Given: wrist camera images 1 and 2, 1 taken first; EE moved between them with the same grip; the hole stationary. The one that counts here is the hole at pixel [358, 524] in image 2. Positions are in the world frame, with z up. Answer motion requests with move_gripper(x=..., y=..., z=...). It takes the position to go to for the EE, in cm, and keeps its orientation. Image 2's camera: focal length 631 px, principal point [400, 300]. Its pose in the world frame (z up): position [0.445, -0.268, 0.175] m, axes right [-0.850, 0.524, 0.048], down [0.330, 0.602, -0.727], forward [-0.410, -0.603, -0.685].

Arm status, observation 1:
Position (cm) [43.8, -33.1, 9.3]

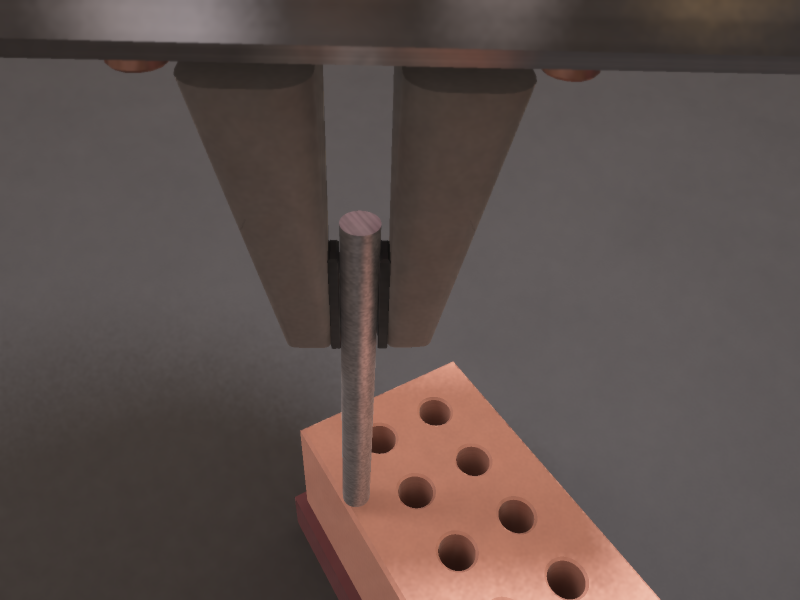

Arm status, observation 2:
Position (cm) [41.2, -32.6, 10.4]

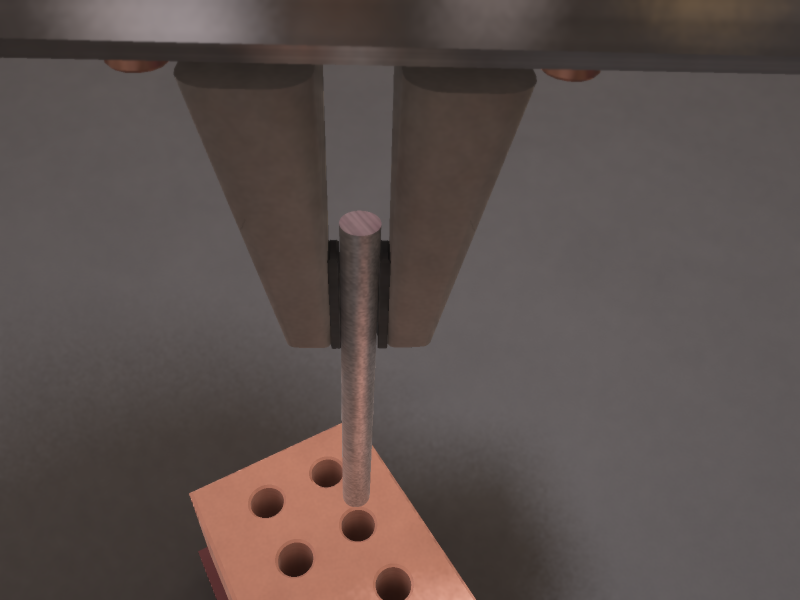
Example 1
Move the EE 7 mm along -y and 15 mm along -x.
move_gripper(x=39.7, y=-33.3, z=10.4)
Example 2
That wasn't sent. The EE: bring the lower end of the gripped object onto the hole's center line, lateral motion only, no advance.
move_gripper(x=41.1, y=-32.6, z=10.4)
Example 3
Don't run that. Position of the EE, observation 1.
[43.8, -33.1, 9.3]
